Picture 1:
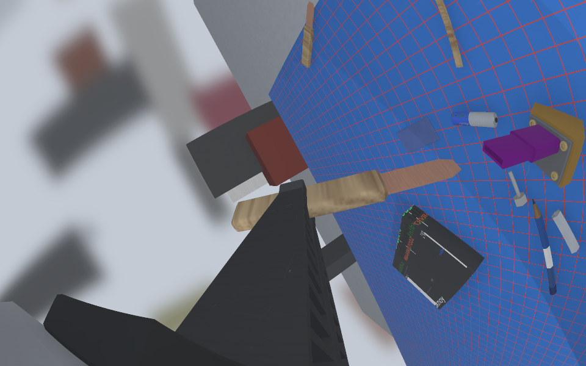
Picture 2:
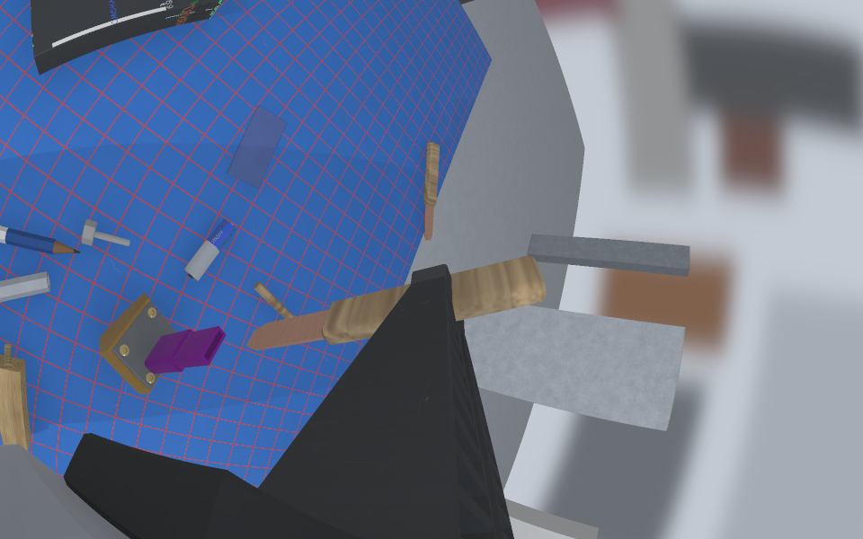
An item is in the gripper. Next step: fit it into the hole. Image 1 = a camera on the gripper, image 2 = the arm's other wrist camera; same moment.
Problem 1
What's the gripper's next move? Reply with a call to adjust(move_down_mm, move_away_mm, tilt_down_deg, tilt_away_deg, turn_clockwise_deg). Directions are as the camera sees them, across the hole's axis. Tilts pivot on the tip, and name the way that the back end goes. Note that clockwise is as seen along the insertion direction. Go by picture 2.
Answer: adjust(0.0, 0.0, 0, 0, 0)
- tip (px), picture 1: x=456, y=164
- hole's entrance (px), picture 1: x=493, y=154
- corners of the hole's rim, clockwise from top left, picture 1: x=484, y=144, x=502, y=160, x=501, y=165, x=484, y=149
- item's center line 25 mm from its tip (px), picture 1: x=419, y=174
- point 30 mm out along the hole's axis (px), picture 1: x=455, y=164
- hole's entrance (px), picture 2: x=213, y=345
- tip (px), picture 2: x=250, y=338
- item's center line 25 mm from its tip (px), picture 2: x=289, y=331
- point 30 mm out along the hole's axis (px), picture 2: x=251, y=338
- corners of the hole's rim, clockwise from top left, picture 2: x=219, y=330, x=223, y=334, x=208, y=360, x=203, y=356
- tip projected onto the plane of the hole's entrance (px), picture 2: x=213, y=345
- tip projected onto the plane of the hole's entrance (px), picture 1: x=493, y=154
